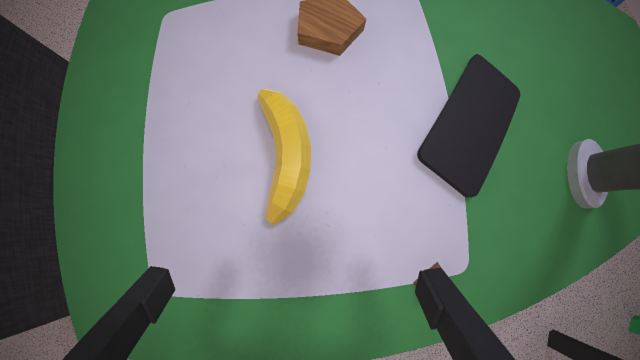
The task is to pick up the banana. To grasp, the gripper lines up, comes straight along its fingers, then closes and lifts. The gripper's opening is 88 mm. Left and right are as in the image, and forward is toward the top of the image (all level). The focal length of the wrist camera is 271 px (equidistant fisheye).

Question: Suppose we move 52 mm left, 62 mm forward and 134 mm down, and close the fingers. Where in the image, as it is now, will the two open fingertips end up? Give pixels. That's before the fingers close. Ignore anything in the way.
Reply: [199, 168] and [296, 166]

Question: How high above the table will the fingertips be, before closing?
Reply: 10 mm

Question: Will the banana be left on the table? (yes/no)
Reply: yes

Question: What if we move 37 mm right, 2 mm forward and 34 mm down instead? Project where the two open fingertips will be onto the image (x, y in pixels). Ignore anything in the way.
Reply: [281, 263] and [459, 253]

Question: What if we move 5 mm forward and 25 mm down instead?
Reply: [198, 257] and [397, 257]

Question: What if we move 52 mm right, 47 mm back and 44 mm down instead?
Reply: [314, 346] and [466, 329]
